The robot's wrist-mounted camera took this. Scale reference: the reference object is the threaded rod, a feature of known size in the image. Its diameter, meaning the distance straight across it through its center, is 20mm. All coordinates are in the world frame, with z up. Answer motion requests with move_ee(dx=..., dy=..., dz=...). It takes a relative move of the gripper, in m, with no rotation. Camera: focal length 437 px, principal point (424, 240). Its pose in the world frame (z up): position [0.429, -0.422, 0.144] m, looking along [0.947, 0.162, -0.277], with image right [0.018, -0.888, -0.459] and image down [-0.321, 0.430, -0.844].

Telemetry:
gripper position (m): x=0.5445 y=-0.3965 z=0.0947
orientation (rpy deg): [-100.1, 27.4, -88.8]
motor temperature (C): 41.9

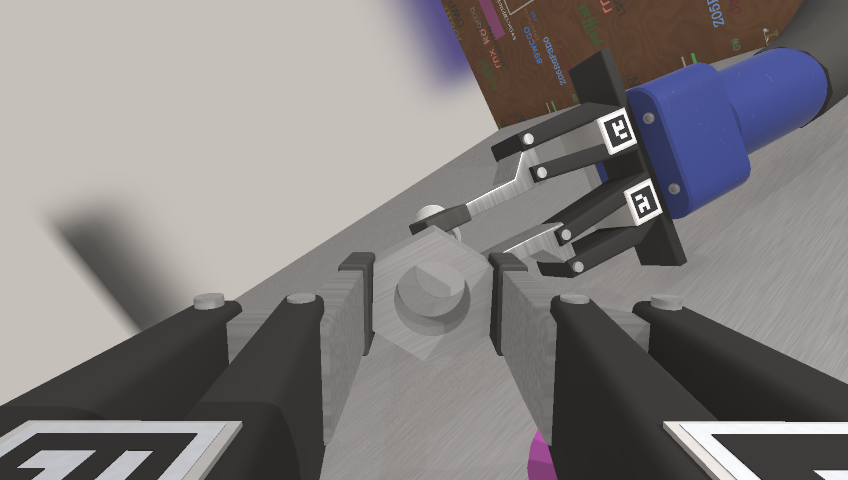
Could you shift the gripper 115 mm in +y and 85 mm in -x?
move_ee(dx=-0.0850, dy=0.1150, dz=0.0000)
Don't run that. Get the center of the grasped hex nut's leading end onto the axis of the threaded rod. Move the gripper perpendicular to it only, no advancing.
move_ee(dx=0.0003, dy=-0.0043, dz=-0.0009)
